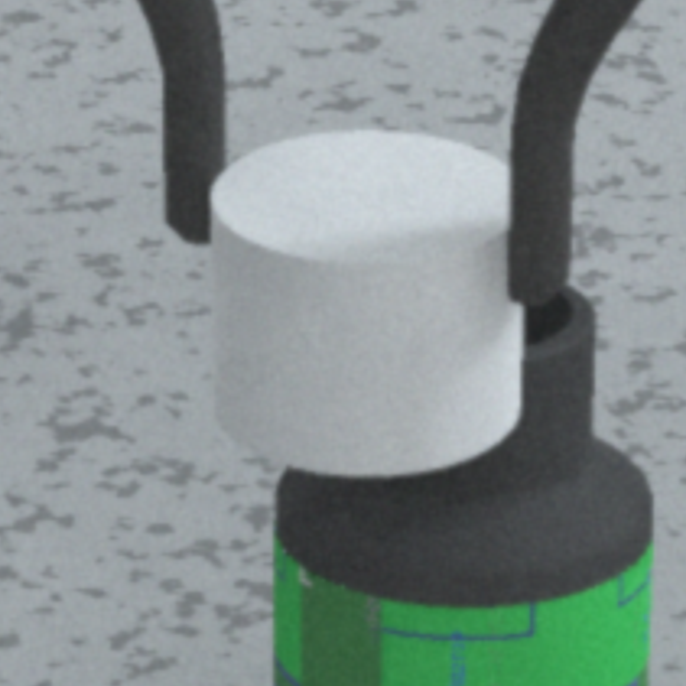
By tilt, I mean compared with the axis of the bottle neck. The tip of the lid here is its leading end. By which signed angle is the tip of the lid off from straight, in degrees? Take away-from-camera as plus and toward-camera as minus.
+3°
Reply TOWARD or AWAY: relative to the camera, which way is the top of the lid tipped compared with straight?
TOWARD
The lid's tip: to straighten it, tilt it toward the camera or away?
Toward, by 3°.
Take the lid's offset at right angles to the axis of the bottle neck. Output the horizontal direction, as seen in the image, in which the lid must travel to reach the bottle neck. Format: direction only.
right
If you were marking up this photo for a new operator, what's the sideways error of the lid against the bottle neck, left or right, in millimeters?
Left, 10 mm
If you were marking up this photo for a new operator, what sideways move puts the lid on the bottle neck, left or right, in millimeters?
Right, 10 mm
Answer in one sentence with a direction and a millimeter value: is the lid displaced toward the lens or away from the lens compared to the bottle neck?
It is displaced 26 mm toward the lens.
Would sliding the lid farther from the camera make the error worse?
No
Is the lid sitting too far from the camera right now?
No
